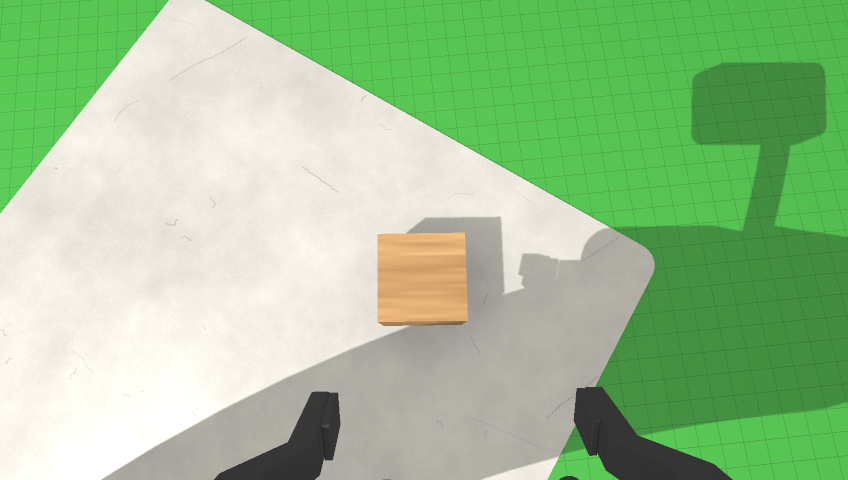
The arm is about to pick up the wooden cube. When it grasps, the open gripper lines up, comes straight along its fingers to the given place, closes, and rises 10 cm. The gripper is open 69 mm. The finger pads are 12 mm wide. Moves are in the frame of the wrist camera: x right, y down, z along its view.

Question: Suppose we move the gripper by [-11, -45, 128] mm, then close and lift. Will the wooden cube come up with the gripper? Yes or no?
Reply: Yes

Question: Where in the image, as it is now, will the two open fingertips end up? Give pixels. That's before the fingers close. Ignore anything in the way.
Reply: [358, 248] and [486, 246]

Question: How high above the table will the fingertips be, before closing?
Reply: 44 mm
